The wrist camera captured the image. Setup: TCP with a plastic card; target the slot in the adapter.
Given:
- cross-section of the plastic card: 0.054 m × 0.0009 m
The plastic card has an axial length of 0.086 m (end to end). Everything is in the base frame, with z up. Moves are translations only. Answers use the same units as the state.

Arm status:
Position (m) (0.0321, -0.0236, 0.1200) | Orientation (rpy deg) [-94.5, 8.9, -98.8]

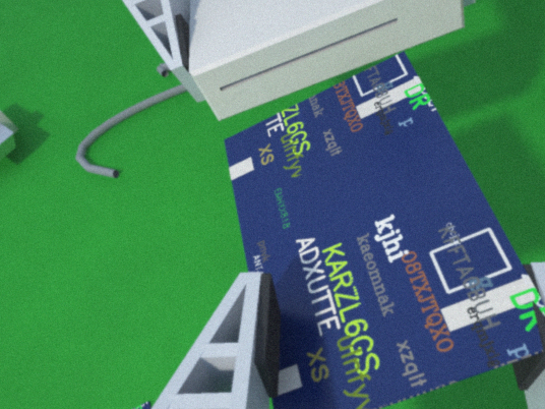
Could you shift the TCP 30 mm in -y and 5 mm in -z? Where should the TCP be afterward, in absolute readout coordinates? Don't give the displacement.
(0.0321, -0.0536, 0.1150)
